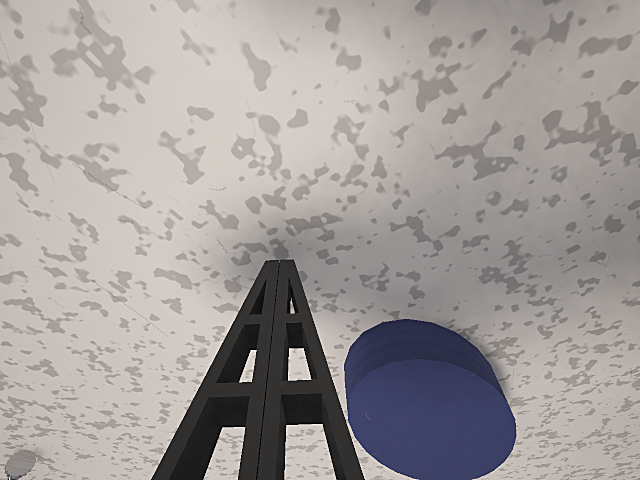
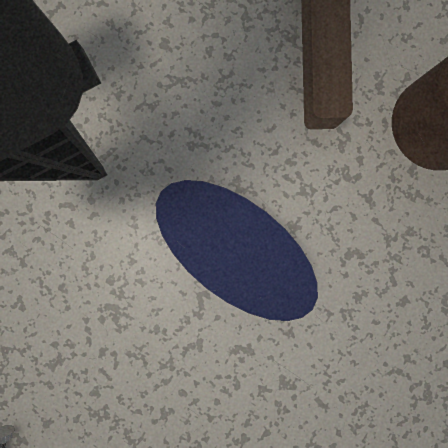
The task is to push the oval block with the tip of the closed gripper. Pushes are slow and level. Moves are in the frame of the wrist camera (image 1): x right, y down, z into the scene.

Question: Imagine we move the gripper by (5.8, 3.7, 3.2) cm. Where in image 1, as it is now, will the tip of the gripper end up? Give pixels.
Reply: (443, 359)

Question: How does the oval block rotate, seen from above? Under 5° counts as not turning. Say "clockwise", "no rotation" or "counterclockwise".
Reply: clockwise
